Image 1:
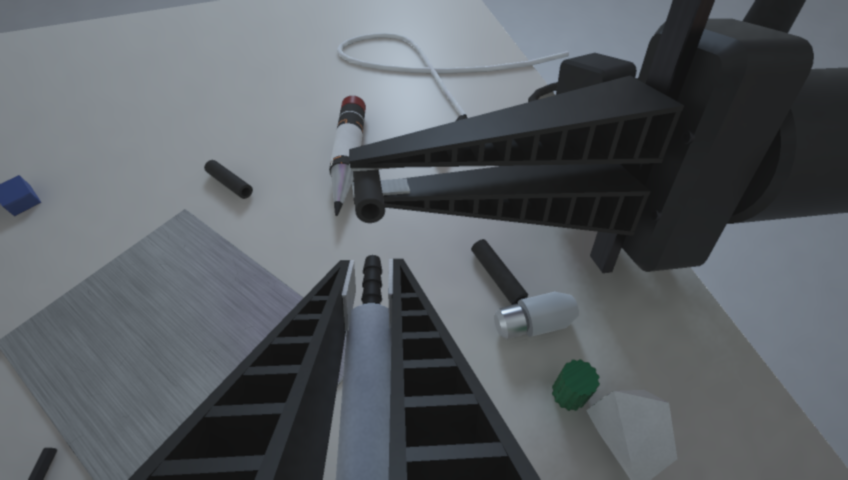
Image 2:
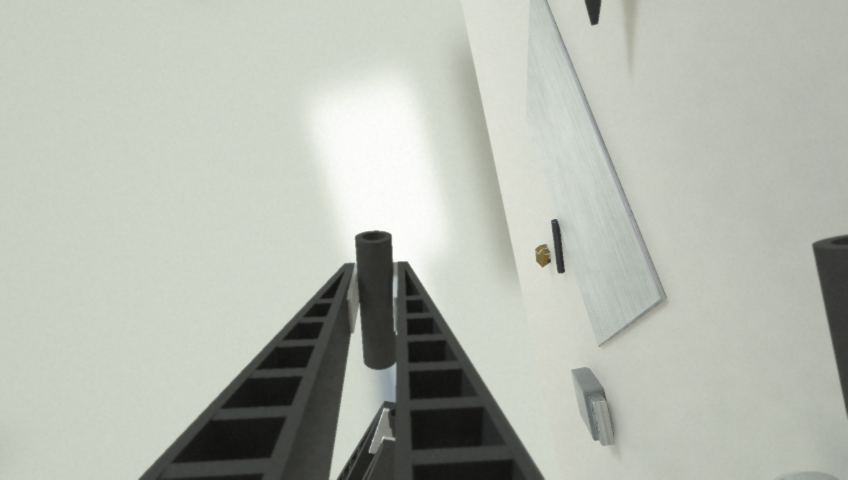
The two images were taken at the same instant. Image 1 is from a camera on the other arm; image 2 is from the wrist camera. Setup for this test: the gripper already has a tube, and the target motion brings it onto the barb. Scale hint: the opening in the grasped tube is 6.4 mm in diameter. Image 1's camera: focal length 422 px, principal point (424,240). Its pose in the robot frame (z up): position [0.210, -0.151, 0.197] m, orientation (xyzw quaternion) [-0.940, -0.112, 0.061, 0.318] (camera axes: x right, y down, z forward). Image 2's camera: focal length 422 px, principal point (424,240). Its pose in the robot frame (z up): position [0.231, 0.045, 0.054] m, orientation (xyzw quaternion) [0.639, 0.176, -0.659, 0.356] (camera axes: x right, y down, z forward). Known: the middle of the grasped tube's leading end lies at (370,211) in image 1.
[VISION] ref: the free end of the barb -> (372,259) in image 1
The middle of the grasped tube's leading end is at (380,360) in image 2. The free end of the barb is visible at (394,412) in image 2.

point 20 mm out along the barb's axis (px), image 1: (374,214)
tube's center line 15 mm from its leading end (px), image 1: (368,189)
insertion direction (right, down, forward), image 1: [0.06, 0.74, -0.67]
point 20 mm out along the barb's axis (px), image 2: (381,366)
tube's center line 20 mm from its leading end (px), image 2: (377,301)
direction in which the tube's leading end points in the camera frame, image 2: [0.01, 0.94, 0.35]
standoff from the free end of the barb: 21 mm
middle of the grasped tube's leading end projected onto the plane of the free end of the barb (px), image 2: (394,409)
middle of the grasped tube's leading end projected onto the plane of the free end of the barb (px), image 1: (368,259)

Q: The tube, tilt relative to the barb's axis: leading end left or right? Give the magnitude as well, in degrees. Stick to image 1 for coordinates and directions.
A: 5° right

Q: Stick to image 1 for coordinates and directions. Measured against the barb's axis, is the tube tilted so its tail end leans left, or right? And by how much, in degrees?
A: 5° left

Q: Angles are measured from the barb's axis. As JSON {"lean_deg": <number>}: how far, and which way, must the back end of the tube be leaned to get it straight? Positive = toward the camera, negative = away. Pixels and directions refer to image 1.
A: {"lean_deg": 10}

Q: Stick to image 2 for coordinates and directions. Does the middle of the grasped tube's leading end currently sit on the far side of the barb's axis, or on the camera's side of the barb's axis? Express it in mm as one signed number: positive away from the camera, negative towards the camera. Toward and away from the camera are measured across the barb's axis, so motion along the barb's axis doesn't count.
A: +1
